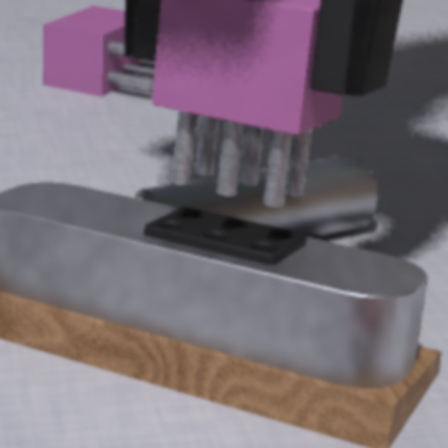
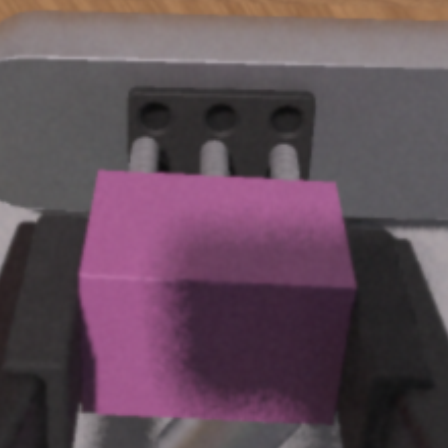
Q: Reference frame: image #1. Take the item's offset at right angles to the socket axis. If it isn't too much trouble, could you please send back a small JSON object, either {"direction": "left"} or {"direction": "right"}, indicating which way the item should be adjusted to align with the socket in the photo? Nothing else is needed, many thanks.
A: {"direction": "left"}

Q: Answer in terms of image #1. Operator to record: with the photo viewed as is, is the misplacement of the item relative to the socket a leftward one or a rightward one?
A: Rightward
